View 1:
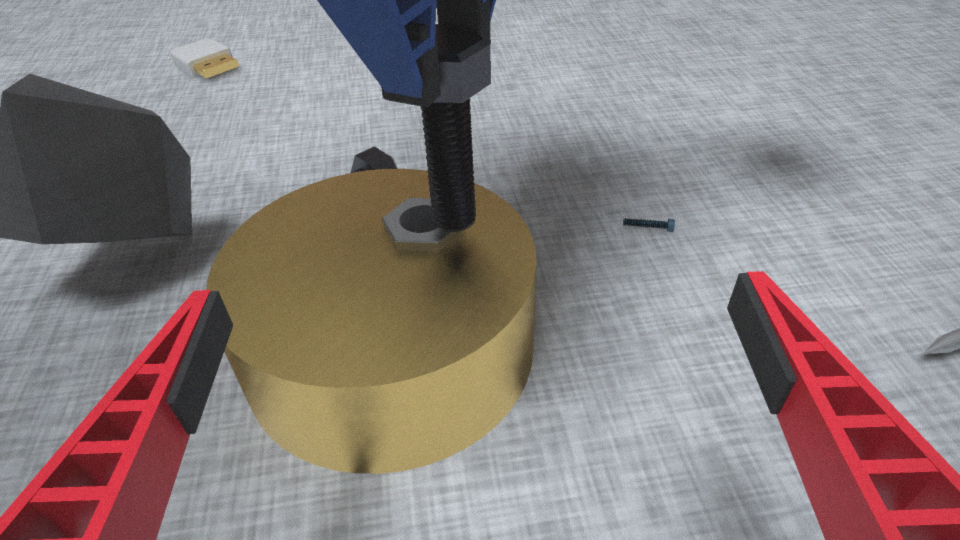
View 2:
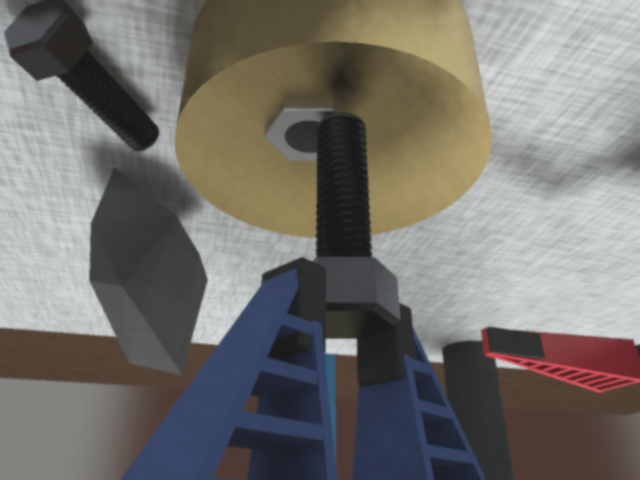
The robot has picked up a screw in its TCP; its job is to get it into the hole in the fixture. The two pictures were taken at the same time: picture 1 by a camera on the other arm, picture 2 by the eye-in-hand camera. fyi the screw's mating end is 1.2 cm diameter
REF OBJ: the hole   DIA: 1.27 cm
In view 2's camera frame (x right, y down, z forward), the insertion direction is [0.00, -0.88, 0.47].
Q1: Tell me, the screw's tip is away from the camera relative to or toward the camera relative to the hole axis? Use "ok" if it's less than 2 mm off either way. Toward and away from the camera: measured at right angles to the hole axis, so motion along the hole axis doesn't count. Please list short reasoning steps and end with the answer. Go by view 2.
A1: View 2: tip at [341, 128], hole at [309, 137]
View 1: tip at [454, 219], hole at [422, 218]
Let g be the gap along the axis, d the offset away from view 2's camera, and s the offset to the right in view 2
s ≈ 7.7 mm
In view 2 it looks -2.3 mm out along the axis: 0.77 g + 0.63 d - 0.02 s = -2.3
In view 1 it looks 8.6 mm across the axis (right is positive): -0.96 d + 0.29 s = 8.6
Solving: g = 2.6 mm, d = -6.6 mm
Answer: toward
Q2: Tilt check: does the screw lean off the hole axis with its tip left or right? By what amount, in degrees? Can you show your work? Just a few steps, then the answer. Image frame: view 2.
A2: Tip at [341, 128]
30 mm back along its center line: [343, 238]
If it were straight, that would be at [343, 238]
The difference has a component of 0.0 px right
At about 4.74 px/mm, that's 0.0 / 4.74 = 0.0 mm
Its back end leans asin(0.0 / 30) = 0° that way
Answer: 0°
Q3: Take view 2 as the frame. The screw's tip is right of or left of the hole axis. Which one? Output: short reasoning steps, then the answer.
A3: Tip at [341, 128], hole at [309, 137]
Gap along the axis ≈ 2.6 mm
Pushed straight in, it lands at [341, 119]
Its miss has a component of 31.4 px right
Scale that way ≈ 4.07 px/mm
Offset = 31.4 / 4.07 = 7.7 mm
Answer: right
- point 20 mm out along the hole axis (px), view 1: [414, 156]
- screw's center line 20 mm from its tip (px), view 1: [449, 155]
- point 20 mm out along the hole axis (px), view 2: [308, 204]
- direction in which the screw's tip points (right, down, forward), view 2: [0.00, -0.88, 0.47]
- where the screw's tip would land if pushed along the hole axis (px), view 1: [455, 227]
